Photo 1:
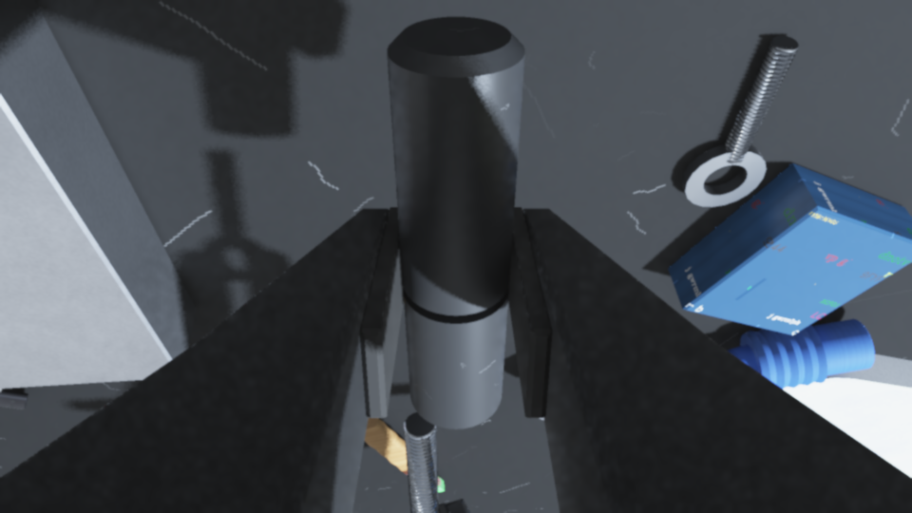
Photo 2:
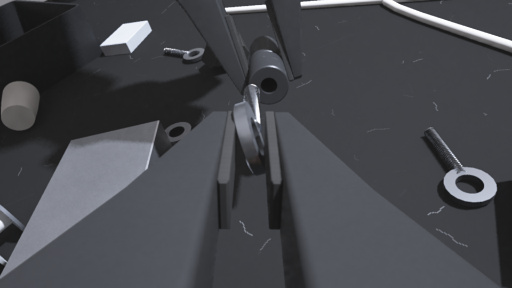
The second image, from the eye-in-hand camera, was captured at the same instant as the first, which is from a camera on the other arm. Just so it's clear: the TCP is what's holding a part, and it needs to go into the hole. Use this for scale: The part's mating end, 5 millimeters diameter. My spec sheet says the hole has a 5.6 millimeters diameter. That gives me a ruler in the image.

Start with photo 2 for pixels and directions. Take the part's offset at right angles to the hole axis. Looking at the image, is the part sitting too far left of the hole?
Yes
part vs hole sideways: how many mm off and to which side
5.7 mm, left
